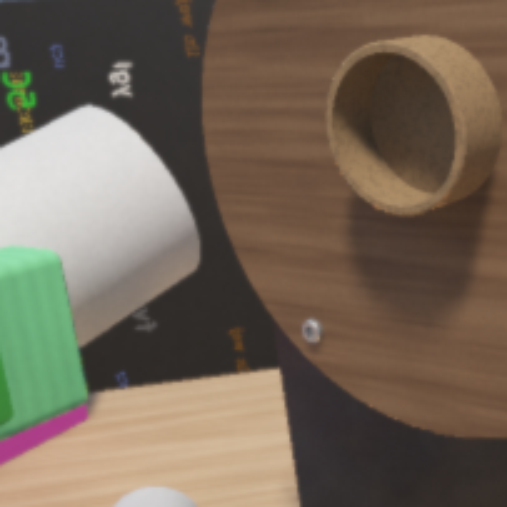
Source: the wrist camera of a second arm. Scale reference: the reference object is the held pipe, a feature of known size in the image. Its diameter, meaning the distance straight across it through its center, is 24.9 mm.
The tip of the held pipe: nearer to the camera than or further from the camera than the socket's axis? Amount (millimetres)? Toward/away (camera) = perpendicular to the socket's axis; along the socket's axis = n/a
Further, 7 mm
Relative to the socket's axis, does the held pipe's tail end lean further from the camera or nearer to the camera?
Further
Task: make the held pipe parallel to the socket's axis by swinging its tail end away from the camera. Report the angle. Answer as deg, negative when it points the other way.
-13
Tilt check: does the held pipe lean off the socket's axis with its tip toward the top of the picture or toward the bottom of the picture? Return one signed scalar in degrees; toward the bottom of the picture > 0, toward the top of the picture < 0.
-15
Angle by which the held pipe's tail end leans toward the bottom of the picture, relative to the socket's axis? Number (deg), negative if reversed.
15
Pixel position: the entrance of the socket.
(391, 130)
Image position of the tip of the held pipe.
(134, 193)
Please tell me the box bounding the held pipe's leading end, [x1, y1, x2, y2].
[71, 106, 200, 274]
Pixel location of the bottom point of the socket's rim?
(411, 205)
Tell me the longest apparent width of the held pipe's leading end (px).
197 px
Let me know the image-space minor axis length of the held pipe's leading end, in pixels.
74 px
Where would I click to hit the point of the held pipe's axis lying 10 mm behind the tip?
(68, 233)
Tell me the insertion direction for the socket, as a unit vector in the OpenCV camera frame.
[0.53, -0.27, 0.81]
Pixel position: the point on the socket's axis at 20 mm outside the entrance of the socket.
(308, 152)
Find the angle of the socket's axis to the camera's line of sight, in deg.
39°
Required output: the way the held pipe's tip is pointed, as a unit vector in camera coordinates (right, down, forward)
[0.61, -0.53, 0.58]
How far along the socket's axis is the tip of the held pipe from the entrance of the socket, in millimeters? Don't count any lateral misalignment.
46 mm
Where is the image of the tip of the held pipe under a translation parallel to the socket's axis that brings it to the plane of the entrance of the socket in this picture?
(360, 135)
